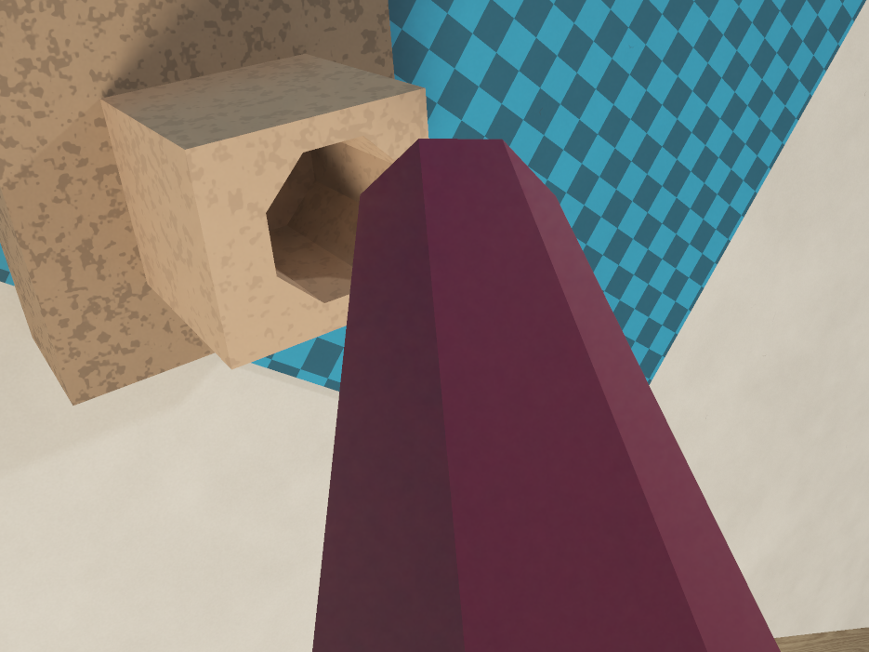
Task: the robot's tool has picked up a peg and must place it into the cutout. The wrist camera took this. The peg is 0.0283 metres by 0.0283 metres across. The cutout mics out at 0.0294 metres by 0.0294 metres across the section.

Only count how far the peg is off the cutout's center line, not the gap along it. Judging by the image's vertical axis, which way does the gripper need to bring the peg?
Down
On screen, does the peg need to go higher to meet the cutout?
No
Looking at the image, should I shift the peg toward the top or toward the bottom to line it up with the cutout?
Shift it toward the bottom of the image.
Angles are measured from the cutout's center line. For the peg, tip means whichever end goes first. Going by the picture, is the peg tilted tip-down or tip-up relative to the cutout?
tip-up
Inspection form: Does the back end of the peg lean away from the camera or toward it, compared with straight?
The back end leans 28° toward the camera.
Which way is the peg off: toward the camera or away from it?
Toward the camera, 4.7 mm.
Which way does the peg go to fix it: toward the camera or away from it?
Away from the camera, 4.7 mm.
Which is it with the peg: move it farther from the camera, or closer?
Move it farther from the camera, 4.7 mm.
